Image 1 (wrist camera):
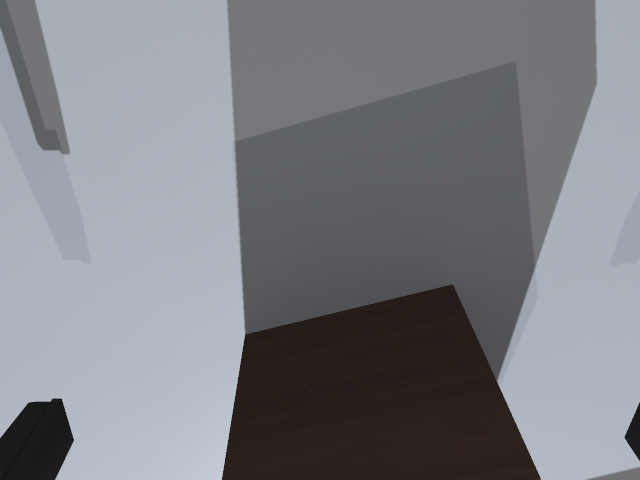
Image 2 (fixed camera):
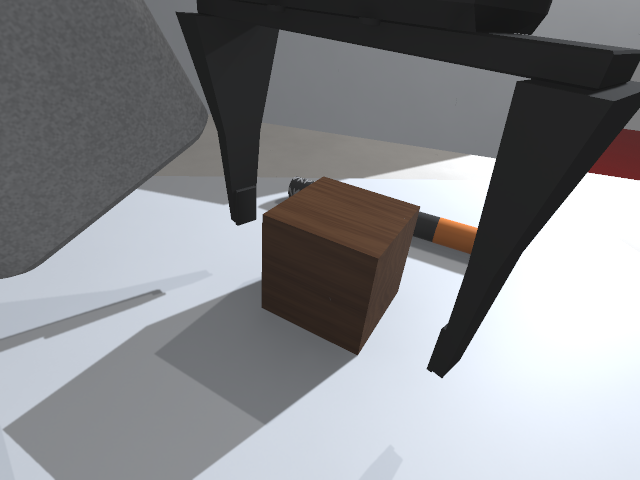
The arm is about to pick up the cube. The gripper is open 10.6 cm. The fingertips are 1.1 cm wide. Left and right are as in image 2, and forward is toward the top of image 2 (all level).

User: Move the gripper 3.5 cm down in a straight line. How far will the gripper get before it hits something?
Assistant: About 2.6 cm
